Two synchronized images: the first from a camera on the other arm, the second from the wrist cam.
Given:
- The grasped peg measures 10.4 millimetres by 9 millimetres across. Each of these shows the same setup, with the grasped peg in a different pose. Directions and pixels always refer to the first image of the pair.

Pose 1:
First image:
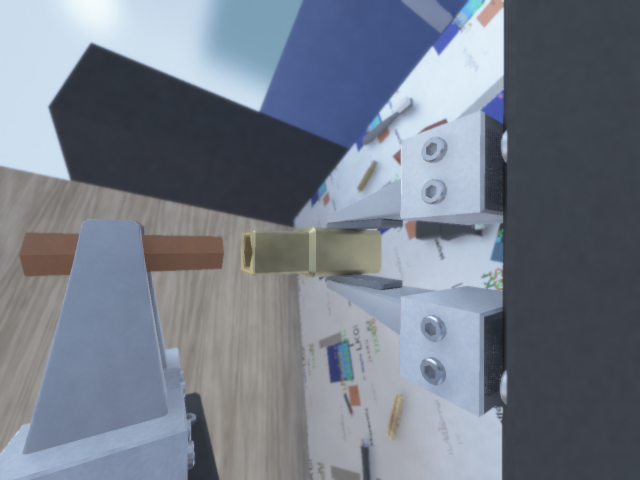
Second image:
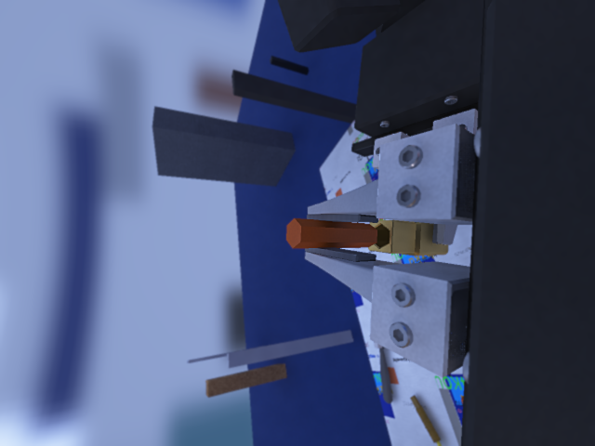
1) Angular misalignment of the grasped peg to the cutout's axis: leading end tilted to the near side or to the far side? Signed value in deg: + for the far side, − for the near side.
0

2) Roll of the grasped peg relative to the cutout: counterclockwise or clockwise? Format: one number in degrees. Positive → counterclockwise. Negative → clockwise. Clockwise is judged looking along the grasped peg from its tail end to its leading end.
0

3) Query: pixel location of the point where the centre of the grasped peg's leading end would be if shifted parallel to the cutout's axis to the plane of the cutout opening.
(246, 252)

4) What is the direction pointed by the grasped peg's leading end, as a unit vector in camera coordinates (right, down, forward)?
[0.86, 0.01, 0.50]

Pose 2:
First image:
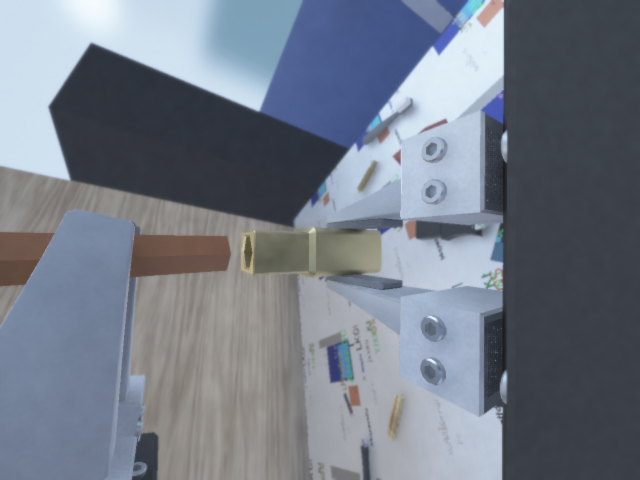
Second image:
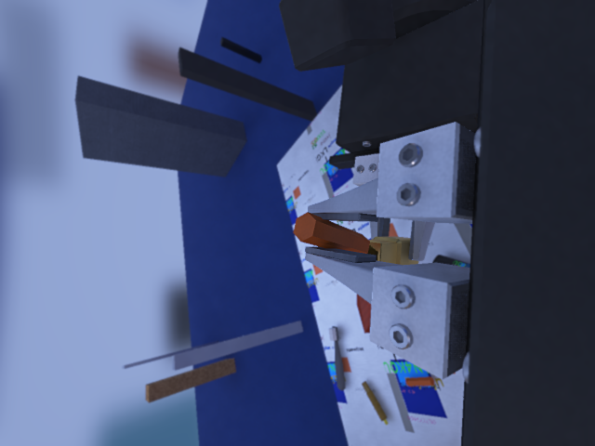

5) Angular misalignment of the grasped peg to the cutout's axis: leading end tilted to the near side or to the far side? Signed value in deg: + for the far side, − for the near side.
11

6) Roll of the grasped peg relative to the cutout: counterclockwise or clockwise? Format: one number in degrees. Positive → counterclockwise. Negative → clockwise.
-2

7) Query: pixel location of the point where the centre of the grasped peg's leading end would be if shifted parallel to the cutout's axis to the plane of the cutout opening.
(251, 252)

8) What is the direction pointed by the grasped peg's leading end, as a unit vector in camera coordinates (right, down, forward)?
[0.75, 0.01, 0.66]

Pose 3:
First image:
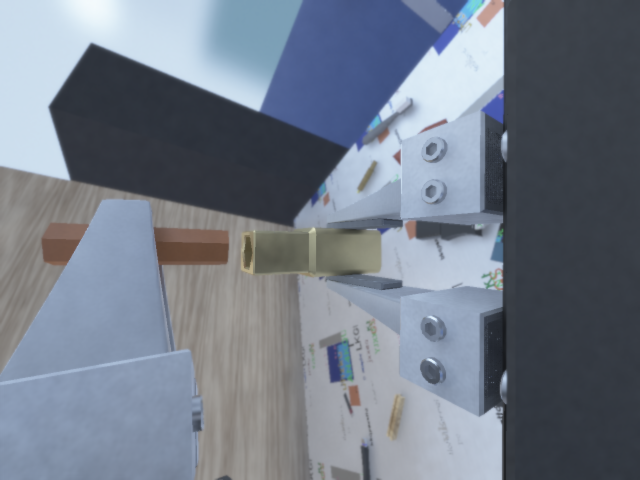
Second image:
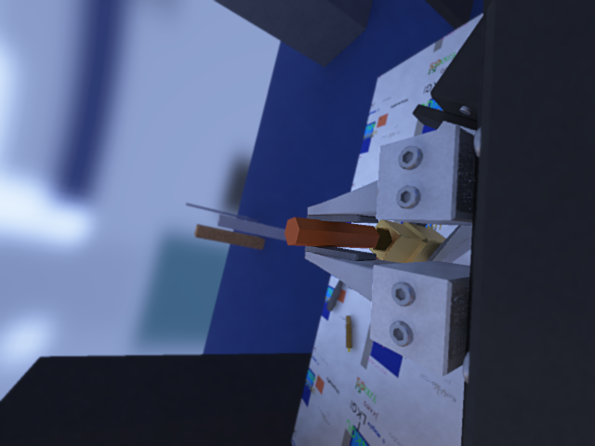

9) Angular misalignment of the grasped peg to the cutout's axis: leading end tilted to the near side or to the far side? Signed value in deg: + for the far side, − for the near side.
-6

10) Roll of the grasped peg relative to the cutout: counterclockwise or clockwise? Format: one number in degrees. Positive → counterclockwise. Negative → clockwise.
15

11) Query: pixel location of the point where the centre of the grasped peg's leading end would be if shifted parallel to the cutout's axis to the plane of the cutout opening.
(246, 247)

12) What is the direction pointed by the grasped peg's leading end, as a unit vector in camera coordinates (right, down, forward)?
[0.91, 0.03, 0.42]

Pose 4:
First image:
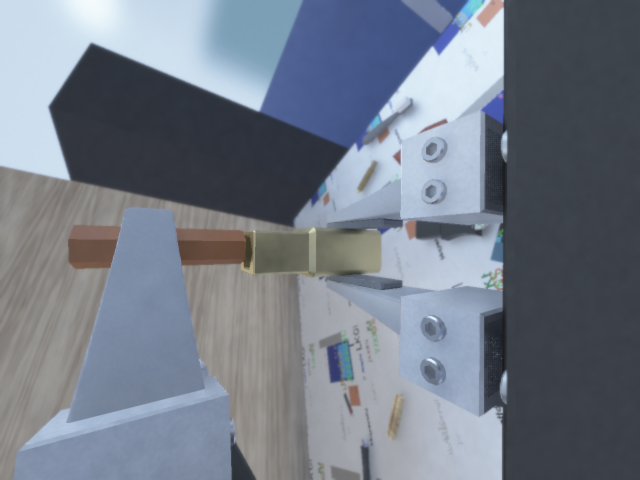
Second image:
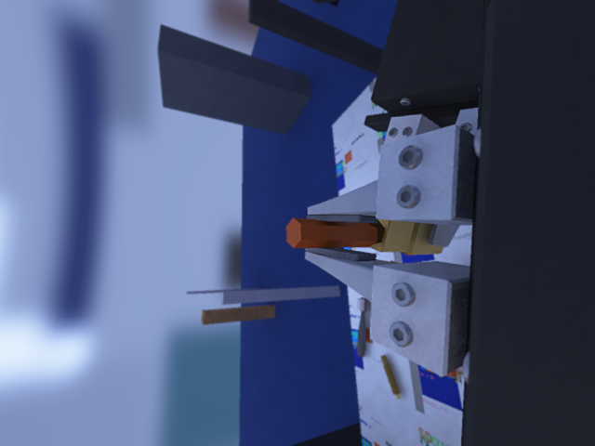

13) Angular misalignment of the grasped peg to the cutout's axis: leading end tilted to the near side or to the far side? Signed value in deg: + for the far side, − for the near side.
0

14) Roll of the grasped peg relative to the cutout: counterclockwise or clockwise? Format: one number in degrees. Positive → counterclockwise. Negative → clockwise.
21

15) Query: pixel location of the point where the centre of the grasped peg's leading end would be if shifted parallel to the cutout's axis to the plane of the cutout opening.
(245, 247)

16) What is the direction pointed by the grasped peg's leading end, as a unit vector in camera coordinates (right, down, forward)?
[0.86, 0.01, 0.50]

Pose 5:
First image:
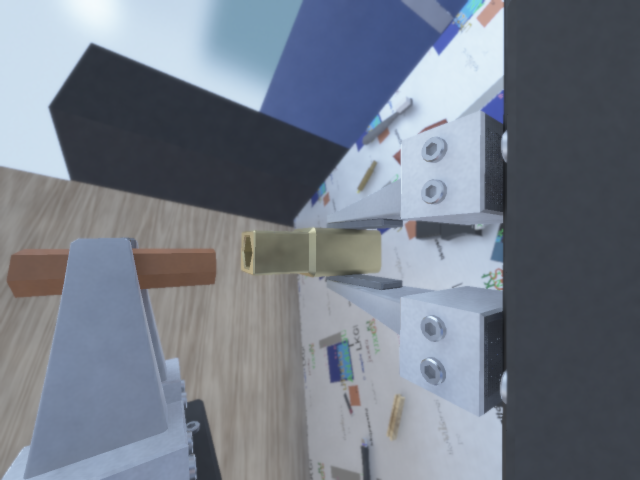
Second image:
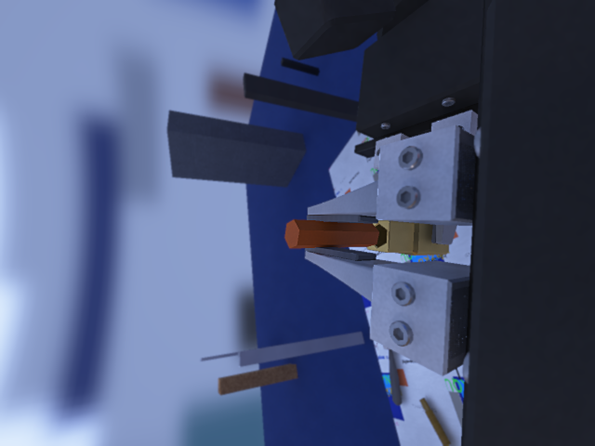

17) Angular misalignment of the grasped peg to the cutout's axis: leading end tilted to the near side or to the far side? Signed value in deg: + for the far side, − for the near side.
-1

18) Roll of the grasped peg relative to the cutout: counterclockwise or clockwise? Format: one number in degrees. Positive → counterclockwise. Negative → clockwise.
-12

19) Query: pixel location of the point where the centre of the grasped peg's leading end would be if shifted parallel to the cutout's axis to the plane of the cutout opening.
(246, 264)

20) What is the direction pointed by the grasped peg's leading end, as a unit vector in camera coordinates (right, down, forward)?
[0.87, 0.01, 0.49]

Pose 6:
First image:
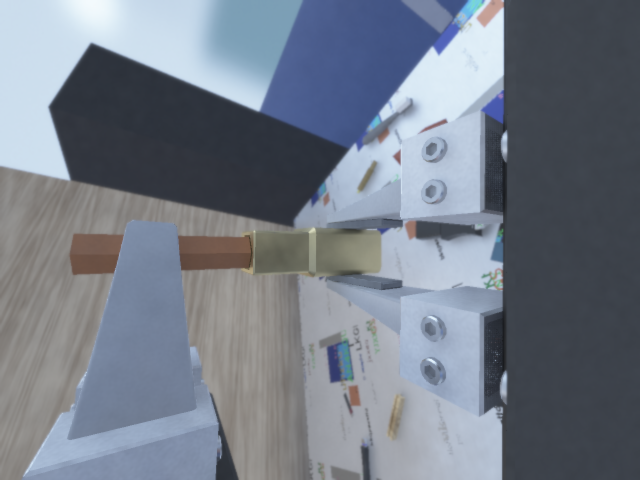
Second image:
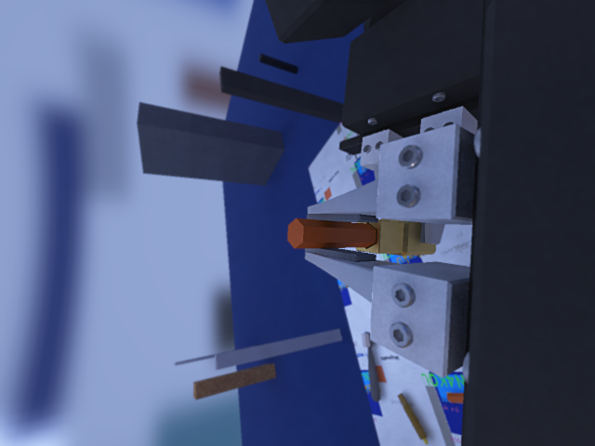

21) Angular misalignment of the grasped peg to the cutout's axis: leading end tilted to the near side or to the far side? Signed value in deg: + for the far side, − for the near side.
0

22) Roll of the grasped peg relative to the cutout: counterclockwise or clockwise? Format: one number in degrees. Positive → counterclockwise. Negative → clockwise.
0

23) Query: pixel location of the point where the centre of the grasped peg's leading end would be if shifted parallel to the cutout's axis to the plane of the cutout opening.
(246, 252)

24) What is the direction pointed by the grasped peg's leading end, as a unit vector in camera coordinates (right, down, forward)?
[0.86, 0.01, 0.50]
